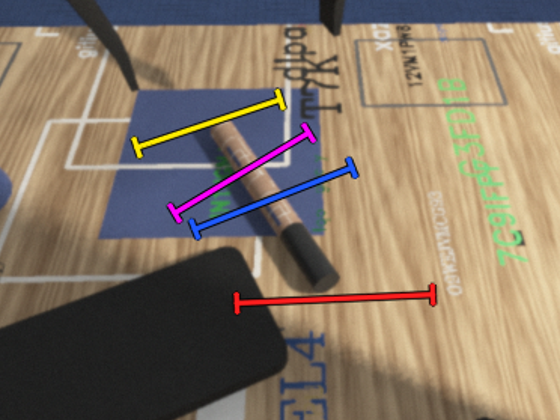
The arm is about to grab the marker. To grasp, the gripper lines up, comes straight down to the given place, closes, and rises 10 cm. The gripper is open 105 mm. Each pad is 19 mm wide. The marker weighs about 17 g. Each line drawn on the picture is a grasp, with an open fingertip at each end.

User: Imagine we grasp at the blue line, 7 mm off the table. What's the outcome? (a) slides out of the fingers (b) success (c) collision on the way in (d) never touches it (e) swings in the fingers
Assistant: b
